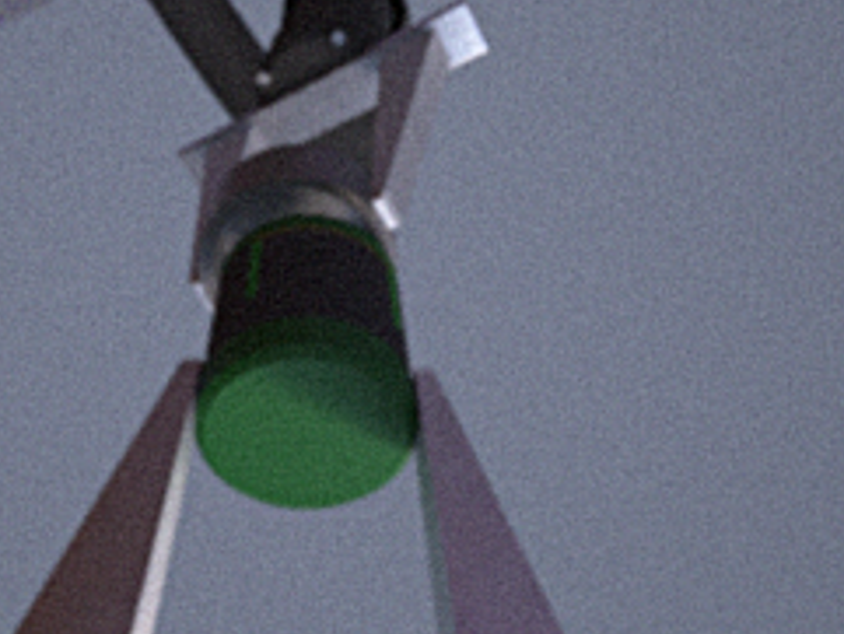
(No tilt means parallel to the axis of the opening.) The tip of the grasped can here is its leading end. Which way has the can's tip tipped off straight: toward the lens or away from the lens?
Toward the lens, by 2.3°.
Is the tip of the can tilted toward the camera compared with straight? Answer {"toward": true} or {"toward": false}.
{"toward": true}
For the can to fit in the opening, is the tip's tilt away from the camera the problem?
No
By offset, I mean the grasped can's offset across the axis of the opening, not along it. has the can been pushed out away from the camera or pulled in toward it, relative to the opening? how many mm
pulled in toward the camera, 8.0 mm
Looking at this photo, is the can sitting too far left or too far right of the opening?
It's sitting too far right.
